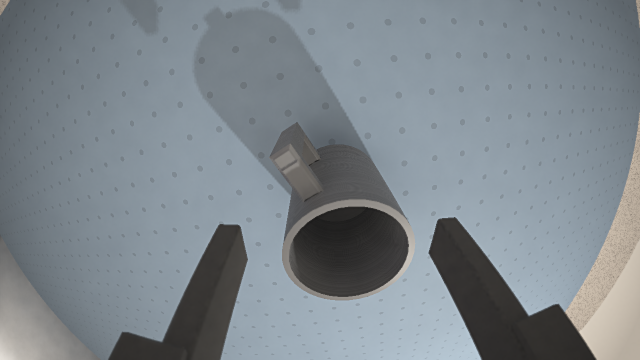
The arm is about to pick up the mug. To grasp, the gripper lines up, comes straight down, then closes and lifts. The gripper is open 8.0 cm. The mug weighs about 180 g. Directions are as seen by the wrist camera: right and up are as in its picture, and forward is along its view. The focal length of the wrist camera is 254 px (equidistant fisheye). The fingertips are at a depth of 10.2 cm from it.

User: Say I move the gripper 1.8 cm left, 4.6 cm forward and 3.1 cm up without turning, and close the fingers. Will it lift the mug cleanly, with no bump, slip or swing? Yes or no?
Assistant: No

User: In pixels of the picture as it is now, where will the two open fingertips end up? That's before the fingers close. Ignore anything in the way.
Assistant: (238, 171) and (371, 168)

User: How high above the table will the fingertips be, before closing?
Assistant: 4.2 cm

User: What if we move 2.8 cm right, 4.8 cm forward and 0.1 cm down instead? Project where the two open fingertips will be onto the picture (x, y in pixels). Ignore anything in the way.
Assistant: (314, 224) and (438, 218)

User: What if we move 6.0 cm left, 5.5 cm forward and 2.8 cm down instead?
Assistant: (190, 256) and (303, 260)
